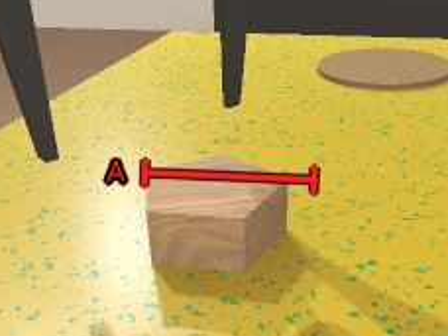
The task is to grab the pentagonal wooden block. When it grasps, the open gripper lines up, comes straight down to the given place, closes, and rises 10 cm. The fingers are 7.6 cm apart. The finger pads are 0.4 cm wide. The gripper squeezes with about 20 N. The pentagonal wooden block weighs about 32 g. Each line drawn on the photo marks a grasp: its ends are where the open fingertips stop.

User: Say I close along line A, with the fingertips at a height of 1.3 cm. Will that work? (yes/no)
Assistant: no
